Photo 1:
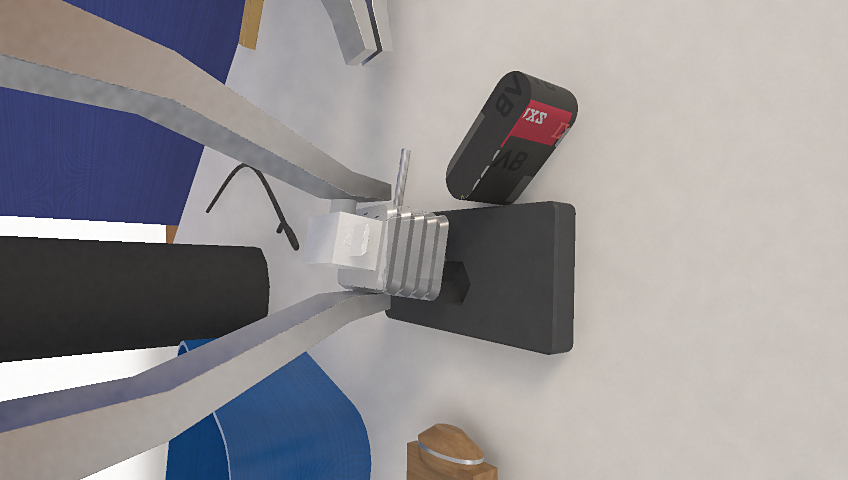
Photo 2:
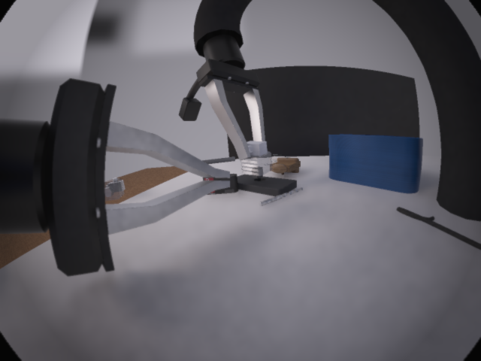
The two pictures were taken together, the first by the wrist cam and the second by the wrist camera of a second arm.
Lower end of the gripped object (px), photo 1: (434, 260)
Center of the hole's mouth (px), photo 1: (454, 282)
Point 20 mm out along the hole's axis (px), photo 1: (410, 283)
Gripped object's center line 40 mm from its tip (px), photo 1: (335, 241)
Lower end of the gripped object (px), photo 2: (257, 176)
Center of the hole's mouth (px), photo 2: (259, 179)
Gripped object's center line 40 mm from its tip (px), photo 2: (254, 146)
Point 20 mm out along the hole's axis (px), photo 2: (258, 165)
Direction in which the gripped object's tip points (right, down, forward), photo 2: [0.13, 0.93, 0.35]
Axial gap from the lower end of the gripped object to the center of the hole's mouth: 6.9 mm
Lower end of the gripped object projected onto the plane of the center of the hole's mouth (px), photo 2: (258, 181)
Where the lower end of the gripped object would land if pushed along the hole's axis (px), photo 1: (448, 261)

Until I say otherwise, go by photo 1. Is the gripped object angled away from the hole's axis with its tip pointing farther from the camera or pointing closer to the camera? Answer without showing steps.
Closer

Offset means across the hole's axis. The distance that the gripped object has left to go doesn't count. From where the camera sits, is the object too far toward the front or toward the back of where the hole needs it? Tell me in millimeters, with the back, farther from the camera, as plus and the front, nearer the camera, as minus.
+3.1 mm

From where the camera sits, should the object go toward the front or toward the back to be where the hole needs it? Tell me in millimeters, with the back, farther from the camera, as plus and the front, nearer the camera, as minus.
-3.1 mm

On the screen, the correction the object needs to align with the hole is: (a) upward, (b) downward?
(b) downward

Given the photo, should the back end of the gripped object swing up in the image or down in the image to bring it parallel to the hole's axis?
Down

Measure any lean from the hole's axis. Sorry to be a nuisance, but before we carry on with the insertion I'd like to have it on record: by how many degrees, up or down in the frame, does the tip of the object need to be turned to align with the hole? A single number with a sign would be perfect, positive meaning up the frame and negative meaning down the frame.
+8°

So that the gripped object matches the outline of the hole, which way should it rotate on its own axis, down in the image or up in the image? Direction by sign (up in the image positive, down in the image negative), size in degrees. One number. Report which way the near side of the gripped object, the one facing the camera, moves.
-1

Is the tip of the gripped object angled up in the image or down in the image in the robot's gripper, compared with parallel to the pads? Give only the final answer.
Down
